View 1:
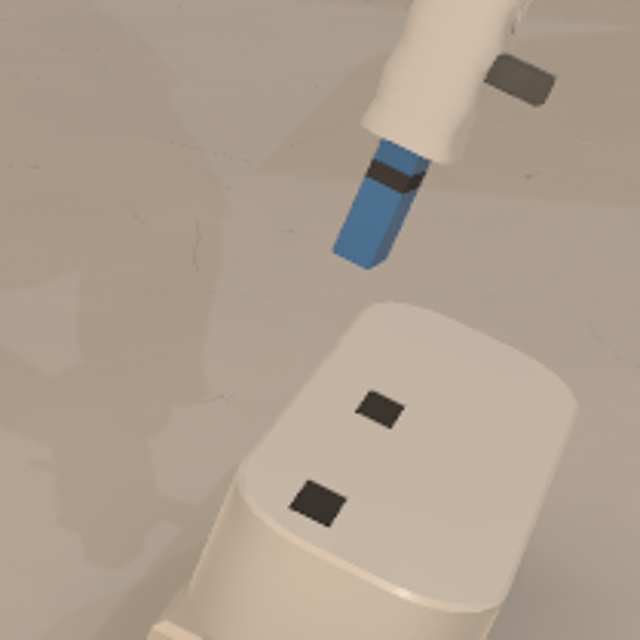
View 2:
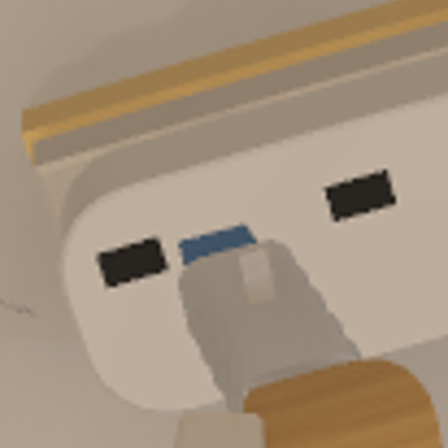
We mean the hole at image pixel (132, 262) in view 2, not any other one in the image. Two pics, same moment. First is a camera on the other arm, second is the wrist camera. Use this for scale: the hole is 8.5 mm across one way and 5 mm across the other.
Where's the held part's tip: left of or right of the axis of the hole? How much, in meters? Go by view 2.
Right, 0.0103 m
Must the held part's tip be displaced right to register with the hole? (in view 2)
No
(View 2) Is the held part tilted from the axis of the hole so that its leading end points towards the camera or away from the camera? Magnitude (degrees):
Away, 0.8°
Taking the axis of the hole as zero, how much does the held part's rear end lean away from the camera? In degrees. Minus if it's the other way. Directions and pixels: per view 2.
-0.8
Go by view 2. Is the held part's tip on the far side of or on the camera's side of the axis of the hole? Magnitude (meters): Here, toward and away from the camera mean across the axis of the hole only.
Camera's side, 0.0097 m
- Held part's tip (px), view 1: (358, 257)
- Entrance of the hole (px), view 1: (318, 503)
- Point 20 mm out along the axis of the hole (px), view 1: (385, 351)
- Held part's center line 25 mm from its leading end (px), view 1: (450, 53)
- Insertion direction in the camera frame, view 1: [-0.36, 0.85, 0.39]
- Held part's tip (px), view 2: (215, 250)
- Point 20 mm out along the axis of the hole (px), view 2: (138, 324)
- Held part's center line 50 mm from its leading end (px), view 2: (320, 428)
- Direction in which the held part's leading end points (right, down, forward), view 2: [-0.18, -0.41, 0.90]
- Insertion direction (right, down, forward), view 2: [-0.06, -0.44, 0.90]
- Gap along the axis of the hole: 0.0241 m
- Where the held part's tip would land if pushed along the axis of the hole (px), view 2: (201, 180)
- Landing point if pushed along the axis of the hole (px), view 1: (282, 434)
